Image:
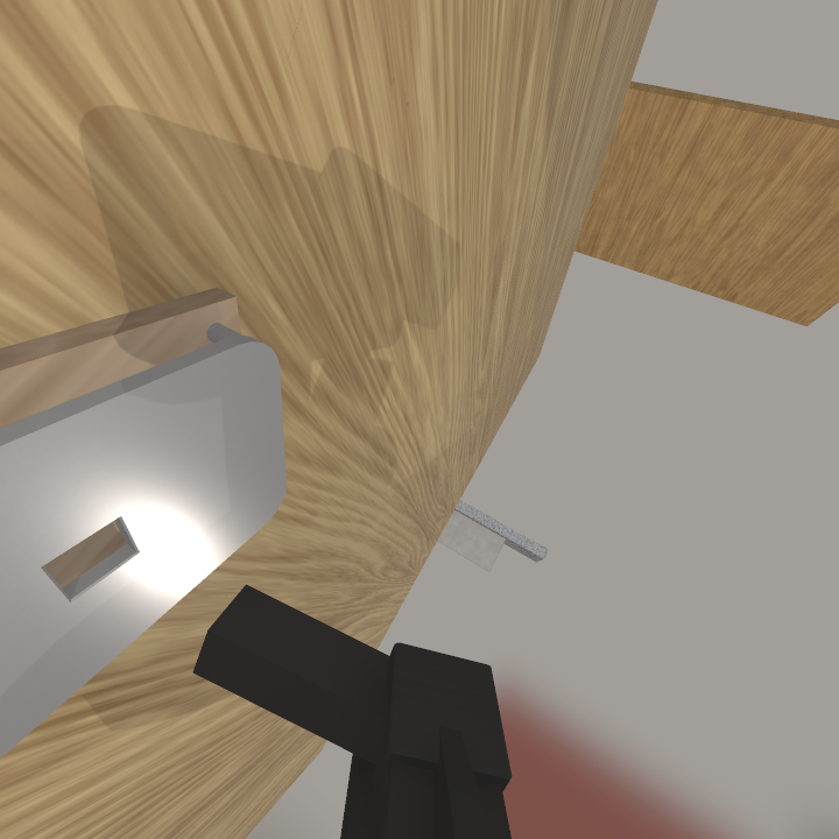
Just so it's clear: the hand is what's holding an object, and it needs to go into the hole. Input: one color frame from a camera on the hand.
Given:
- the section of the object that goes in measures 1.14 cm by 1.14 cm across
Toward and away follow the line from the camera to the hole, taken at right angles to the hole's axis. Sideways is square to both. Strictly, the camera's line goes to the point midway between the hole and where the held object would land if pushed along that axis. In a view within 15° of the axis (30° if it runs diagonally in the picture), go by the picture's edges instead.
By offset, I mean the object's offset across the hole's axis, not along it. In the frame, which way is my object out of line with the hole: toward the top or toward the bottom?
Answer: top
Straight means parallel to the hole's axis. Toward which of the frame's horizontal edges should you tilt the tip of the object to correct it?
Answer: Toward the top edge
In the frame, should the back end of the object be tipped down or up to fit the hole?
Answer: down
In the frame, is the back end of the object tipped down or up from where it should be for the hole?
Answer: up
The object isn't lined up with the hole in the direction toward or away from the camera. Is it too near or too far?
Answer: Too far
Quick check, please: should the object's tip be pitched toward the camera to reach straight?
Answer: No
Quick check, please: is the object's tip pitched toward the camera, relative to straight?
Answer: Yes
